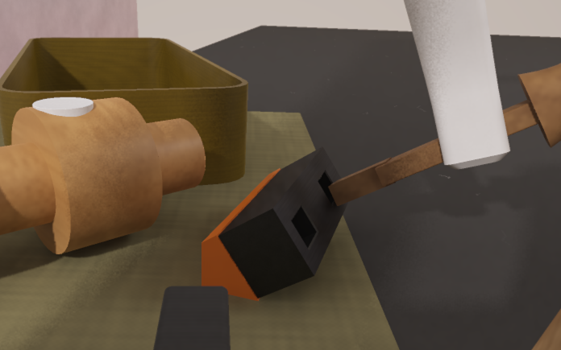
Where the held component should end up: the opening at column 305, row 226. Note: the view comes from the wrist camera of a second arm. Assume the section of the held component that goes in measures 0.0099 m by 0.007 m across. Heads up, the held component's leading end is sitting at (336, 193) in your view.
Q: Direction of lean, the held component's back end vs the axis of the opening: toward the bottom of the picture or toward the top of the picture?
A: down
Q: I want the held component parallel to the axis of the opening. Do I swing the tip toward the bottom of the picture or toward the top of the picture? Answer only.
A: down
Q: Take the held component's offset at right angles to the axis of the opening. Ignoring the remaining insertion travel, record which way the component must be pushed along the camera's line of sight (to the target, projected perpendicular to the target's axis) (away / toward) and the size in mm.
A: Toward, 34.6 mm
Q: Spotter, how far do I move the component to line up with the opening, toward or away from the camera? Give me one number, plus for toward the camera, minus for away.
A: +34.6 mm
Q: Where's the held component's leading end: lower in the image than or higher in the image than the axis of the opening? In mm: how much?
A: higher, 4.9 mm
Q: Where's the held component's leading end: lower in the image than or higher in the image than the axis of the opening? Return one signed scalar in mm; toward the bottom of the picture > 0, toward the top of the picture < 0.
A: -4.9
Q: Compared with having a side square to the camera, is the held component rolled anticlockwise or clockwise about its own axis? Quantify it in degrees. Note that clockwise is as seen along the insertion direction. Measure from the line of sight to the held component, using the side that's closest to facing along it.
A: anticlockwise, 5 degrees
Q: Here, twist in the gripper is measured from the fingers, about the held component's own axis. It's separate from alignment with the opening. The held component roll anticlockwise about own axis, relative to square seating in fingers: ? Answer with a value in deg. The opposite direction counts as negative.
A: 0
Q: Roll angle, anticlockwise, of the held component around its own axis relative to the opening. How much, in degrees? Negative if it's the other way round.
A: -9
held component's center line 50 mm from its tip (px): (498, 125)
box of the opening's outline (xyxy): [292, 205, 317, 248]
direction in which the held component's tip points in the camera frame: [-0.79, 0.35, 0.50]
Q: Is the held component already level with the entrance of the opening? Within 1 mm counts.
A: yes
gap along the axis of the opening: 0.4 mm
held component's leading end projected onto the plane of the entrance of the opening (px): (335, 193)
